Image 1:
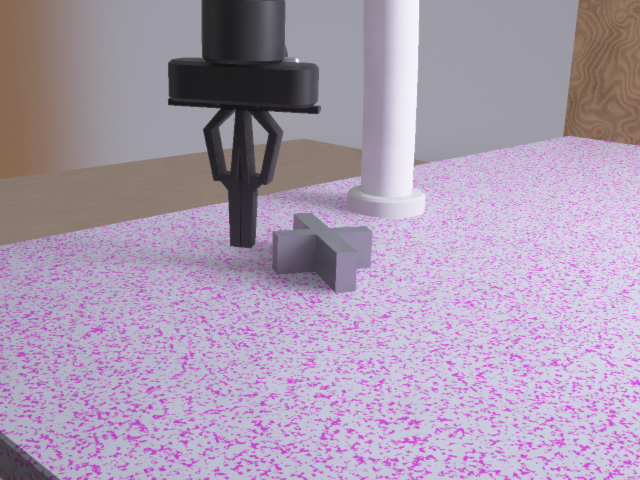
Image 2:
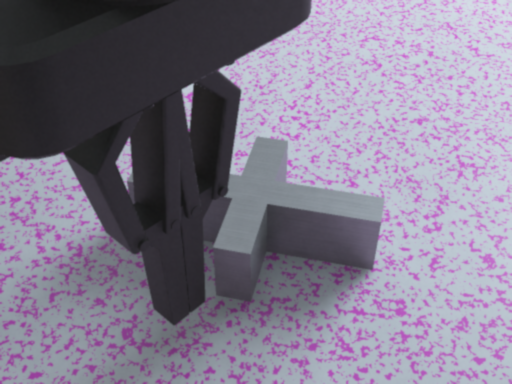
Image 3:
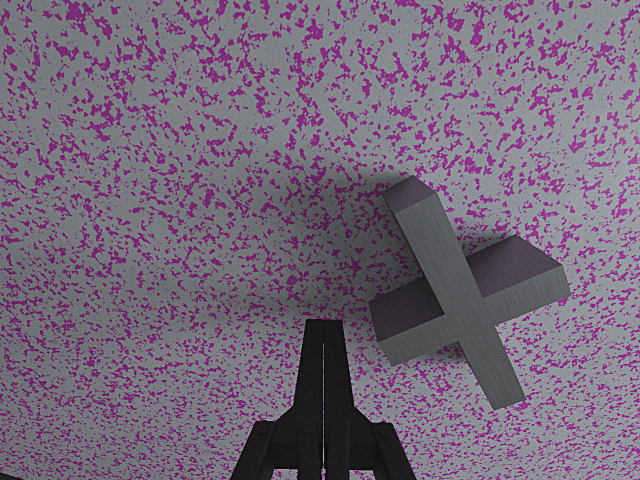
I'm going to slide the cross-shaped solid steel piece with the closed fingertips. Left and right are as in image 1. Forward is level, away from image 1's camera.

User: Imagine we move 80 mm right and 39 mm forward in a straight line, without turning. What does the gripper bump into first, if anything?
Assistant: The cross-shaped solid steel piece
